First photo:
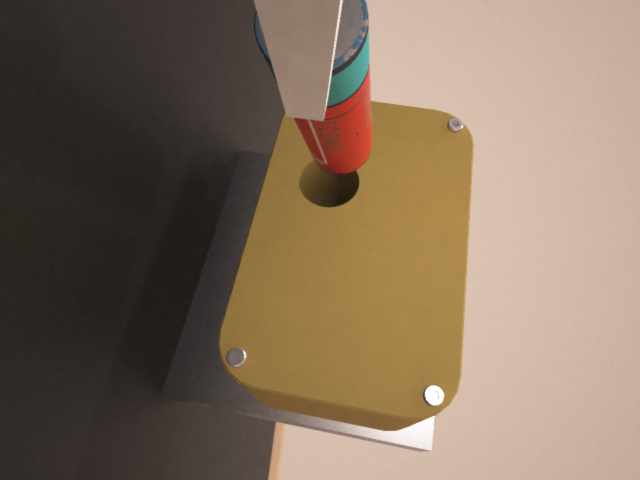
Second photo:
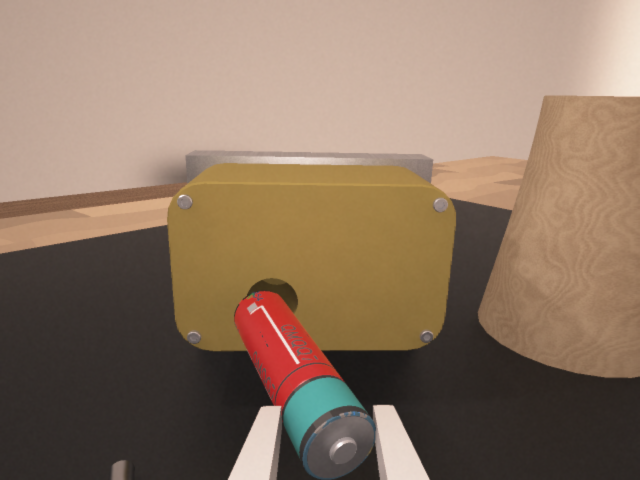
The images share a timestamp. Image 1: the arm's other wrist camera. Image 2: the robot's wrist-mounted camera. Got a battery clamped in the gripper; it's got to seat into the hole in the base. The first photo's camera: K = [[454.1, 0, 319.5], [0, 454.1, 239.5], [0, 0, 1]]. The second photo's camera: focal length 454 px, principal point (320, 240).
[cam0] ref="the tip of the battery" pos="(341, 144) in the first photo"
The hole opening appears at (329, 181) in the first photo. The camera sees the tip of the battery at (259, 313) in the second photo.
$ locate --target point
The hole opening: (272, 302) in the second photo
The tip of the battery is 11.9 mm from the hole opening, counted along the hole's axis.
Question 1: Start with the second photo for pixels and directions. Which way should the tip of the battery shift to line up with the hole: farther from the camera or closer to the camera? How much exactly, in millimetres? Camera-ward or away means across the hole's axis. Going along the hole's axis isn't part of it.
2 mm farther

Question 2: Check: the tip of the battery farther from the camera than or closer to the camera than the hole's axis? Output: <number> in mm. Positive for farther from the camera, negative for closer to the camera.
-2

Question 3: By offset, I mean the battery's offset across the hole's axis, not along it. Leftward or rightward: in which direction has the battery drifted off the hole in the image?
Leftward

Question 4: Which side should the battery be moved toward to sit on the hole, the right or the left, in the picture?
right
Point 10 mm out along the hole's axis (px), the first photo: (329, 157)
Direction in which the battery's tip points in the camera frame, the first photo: [0.12, 0.10, 0.99]
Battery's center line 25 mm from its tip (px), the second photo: (292, 366)
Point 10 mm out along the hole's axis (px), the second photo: (270, 318)
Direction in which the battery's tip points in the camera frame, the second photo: [-0.40, -0.33, 0.86]
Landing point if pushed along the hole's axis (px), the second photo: (263, 295)
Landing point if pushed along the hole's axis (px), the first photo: (339, 174)

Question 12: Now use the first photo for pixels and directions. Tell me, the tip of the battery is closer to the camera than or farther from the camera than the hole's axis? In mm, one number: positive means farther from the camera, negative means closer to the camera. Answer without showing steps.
+2

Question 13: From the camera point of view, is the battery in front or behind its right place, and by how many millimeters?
Behind, 2 mm
